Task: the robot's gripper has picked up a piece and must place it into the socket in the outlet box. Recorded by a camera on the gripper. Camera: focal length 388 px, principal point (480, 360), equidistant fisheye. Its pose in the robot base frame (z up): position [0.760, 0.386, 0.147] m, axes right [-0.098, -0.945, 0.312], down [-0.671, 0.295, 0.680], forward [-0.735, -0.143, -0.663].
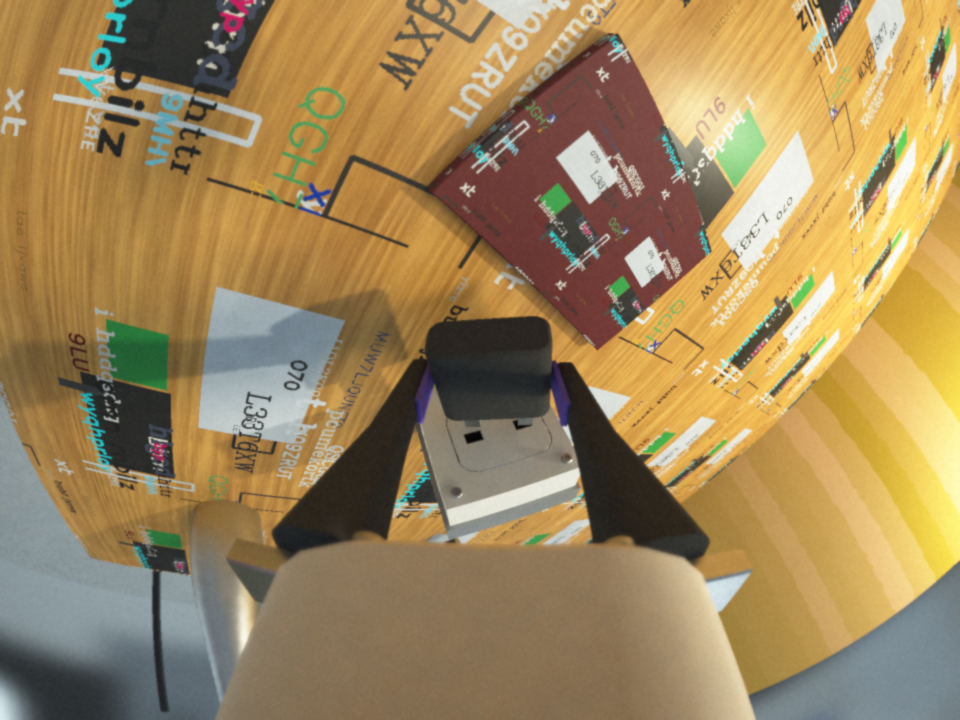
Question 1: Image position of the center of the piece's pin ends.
(499, 422)
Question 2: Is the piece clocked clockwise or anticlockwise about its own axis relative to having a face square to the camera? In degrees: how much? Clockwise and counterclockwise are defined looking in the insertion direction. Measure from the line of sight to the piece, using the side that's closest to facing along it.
clockwise, 6°
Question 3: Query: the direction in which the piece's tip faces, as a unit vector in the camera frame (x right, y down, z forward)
[0.11, 0.67, 0.74]
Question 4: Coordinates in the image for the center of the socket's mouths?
(498, 430)
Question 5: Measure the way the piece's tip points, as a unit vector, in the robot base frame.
[-1.00, -0.02, 0.00]
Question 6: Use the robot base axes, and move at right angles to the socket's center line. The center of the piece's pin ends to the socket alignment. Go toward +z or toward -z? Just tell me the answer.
+z
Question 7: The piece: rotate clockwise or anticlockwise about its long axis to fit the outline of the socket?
anticlockwise
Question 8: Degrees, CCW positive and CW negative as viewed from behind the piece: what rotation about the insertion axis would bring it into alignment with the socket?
20°
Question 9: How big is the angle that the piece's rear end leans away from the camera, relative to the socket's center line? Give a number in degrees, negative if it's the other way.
-3
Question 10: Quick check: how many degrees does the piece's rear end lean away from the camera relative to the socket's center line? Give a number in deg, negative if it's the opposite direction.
-3
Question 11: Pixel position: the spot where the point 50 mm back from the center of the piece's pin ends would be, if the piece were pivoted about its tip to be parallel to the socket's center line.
(504, 334)
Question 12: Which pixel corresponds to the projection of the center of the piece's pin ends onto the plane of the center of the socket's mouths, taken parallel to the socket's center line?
(499, 426)
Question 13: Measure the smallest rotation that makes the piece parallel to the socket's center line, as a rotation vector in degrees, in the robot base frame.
[0, 0, -7]
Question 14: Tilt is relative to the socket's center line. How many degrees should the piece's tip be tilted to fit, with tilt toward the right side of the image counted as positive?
-6°
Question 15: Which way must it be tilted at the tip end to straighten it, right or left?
left
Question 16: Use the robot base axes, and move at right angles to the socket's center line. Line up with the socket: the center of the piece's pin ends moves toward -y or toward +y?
+y
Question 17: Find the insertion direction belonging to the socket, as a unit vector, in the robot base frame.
[-1.00, 0.10, 0.00]
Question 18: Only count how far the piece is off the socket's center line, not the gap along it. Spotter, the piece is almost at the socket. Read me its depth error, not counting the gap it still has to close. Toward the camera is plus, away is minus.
-1.9 mm
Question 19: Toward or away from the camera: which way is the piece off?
Away from the camera
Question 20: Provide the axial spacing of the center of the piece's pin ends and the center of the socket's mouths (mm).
2.9 mm
